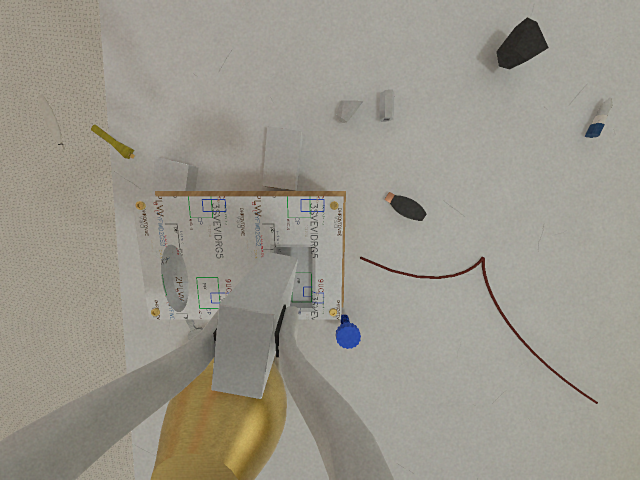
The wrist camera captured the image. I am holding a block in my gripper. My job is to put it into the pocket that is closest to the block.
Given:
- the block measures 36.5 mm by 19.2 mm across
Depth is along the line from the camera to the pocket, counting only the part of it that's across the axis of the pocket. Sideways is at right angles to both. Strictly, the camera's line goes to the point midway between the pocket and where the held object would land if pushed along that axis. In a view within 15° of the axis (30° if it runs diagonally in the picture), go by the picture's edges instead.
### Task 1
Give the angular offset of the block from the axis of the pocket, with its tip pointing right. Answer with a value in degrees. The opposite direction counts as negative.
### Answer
0

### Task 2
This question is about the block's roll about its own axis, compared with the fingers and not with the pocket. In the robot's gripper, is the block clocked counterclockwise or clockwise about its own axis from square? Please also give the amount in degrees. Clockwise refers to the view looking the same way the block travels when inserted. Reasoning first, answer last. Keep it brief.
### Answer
Across its tip, its midline runs from (264, 278) to (293, 284)
Square in the fingers, that would run from (264, 281) to (293, 281)
So it's rolled about 11° clockwise
So: 11° clockwise

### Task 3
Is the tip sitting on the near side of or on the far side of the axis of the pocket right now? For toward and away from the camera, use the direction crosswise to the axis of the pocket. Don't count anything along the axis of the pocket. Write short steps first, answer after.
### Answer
Tip at (278, 281), pocket at (293, 279)
Gap along the axis ≈ 2.4 mm
Pushed straight in, it lands at (279, 280)
Its miss has a component of 6.2 px to the far side
Scale that way ≈ 1.46 px/mm
Offset = 6.2 / 1.46 = 4.2 mm
So: far side

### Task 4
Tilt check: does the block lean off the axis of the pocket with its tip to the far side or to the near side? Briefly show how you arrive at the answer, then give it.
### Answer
If it were straight, the block would be seen about 23° from end-on
It's seen about 27° from end-on
Its rear end leans 27 - 23 = 4° to the far side, so its tip points to the near side
So: near side

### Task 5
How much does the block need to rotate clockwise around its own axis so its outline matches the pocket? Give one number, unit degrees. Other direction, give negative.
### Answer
-11

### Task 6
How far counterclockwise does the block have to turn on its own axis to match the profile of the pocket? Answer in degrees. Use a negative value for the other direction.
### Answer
+11
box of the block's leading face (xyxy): [260, 251, 298, 309]
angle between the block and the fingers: 3°
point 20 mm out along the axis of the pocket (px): (289, 291)
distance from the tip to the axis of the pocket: 9.0 mm
